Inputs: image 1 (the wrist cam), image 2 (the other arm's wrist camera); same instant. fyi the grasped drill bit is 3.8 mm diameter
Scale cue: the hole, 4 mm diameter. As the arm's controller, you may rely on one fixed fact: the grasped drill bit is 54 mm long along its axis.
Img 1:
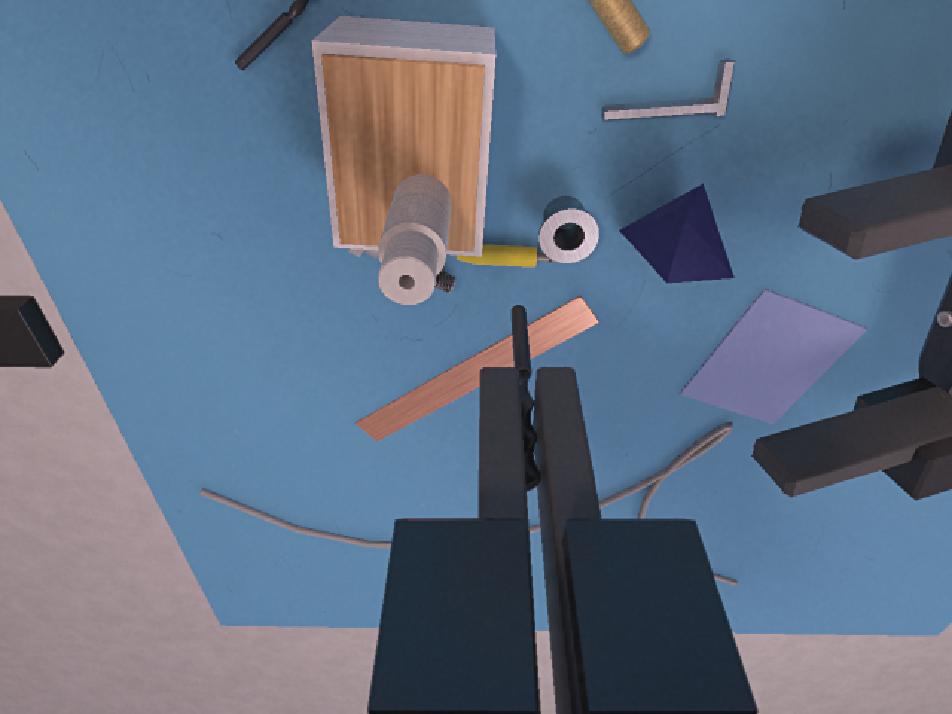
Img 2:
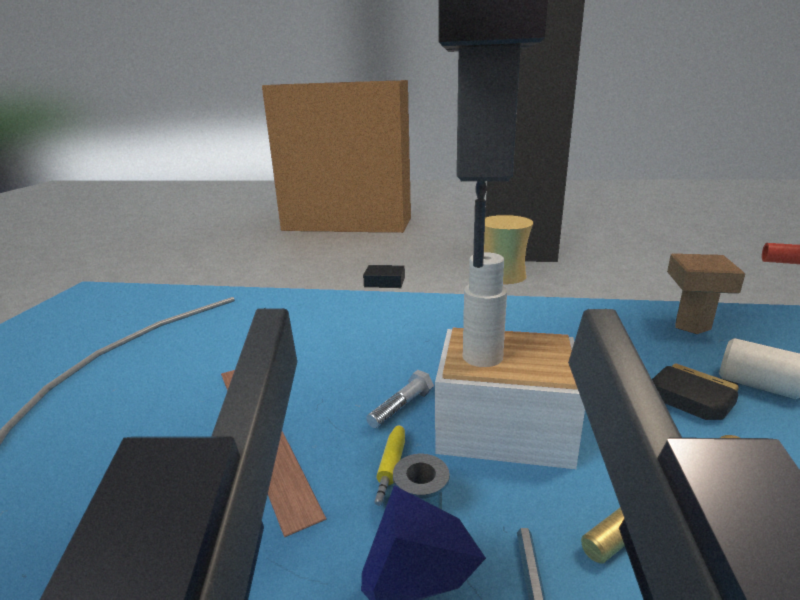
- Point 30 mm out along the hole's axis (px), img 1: [391, 357]
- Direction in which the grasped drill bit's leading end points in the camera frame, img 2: [0.03, 0.91, 0.41]
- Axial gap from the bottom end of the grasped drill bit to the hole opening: 6.3 mm
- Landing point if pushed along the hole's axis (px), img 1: [517, 296]
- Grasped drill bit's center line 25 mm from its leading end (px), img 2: [480, 197]
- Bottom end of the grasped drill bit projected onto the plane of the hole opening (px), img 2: [477, 282]
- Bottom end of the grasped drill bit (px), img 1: [518, 310]
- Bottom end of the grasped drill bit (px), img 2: [478, 266]
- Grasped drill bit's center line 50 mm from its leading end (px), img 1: [530, 467]
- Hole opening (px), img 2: [486, 257]
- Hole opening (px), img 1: [406, 282]
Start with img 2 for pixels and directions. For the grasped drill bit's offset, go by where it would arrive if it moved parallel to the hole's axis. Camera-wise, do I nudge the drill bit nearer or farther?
farther
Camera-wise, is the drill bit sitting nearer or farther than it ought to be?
nearer
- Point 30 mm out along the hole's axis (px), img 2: [489, 185]
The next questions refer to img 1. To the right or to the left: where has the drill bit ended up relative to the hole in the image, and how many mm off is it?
To the right, 28.0 mm
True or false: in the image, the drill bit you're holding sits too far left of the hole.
False
